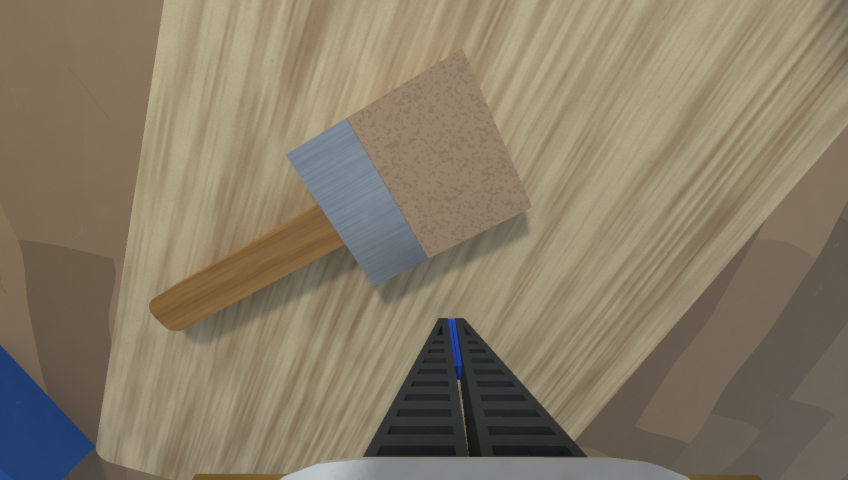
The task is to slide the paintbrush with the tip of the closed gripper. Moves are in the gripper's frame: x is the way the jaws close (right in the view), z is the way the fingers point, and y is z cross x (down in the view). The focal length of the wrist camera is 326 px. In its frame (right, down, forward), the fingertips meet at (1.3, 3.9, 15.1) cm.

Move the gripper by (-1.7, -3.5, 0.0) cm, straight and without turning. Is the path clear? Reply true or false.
false
